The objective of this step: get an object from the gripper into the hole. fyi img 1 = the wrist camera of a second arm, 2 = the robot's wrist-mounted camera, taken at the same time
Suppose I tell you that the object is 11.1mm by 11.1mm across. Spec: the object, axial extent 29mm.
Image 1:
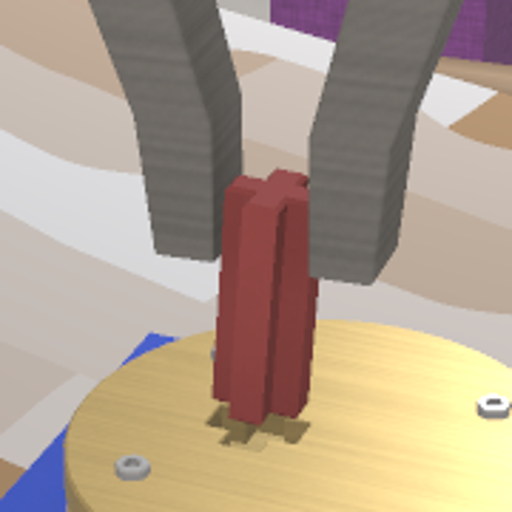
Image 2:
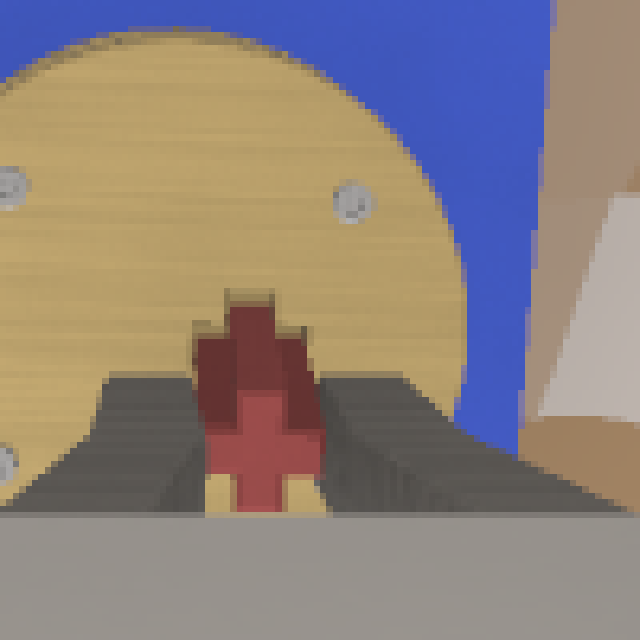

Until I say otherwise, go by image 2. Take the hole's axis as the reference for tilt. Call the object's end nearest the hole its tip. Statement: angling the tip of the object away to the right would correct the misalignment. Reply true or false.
false
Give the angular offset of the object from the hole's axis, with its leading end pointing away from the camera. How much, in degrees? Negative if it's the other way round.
0
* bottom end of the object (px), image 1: x=259, y=403
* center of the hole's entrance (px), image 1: x=257, y=423
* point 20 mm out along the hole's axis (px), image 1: x=258, y=281
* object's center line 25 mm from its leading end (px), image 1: x=273, y=222
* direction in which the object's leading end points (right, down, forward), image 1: [-0.01, 0.84, 0.55]
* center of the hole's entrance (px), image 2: x=249, y=347
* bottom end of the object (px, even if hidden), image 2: x=248, y=355
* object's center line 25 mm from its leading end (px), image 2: x=258, y=436
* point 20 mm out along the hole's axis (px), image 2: x=267, y=403
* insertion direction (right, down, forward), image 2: [0.02, -0.14, 0.99]
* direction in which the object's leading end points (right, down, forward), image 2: [0.07, -0.16, 0.98]
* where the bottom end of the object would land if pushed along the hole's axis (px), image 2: x=246, y=347
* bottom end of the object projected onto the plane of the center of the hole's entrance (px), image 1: x=259, y=424
